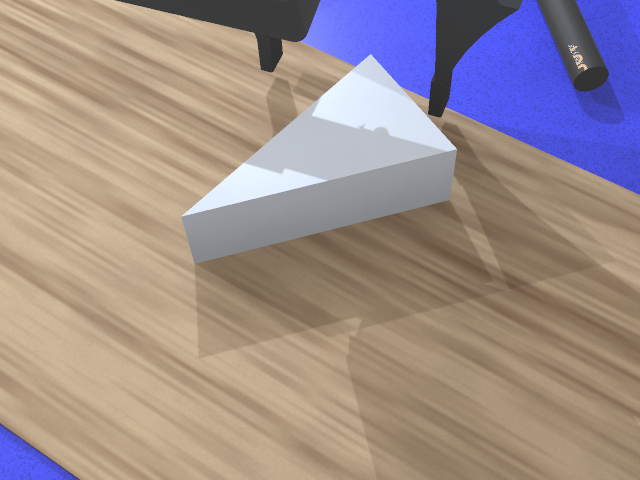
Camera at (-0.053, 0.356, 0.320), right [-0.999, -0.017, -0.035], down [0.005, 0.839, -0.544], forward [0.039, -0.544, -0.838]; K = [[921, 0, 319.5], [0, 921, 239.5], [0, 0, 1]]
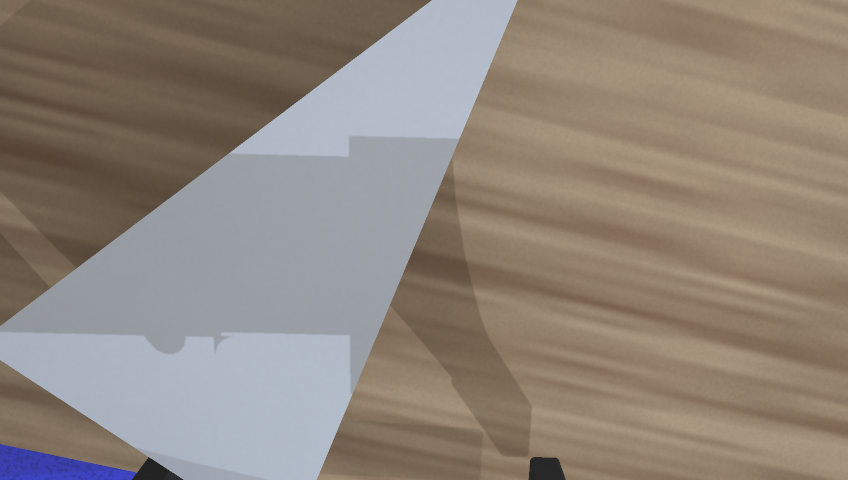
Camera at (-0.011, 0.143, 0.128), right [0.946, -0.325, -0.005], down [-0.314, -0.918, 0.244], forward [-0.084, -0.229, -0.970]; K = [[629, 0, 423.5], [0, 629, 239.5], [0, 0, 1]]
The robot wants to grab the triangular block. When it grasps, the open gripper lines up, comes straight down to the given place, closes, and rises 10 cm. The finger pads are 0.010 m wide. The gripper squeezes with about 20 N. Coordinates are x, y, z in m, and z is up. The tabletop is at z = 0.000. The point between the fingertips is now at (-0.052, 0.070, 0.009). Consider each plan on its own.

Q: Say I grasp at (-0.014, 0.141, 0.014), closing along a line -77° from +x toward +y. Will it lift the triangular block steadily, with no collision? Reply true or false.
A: true

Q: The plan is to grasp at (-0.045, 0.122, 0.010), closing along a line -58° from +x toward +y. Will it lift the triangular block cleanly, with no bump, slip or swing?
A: Yes.

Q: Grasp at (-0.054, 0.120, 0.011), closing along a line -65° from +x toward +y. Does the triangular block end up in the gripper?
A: Yes

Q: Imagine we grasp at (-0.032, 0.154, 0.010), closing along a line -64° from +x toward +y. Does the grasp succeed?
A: Yes

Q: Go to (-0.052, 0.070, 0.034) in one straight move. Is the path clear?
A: Yes

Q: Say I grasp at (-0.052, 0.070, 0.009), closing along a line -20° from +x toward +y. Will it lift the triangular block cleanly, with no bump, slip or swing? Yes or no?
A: No

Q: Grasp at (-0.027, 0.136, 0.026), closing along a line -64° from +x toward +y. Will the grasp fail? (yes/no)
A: no

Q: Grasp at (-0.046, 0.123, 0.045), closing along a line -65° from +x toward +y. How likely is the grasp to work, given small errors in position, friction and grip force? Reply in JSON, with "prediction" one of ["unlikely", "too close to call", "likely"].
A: {"prediction": "unlikely"}

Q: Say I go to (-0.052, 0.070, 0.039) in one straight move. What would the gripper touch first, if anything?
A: Nothing

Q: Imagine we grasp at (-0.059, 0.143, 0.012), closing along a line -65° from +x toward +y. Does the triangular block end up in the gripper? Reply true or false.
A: false

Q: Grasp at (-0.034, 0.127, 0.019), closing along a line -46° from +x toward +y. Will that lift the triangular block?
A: Yes.
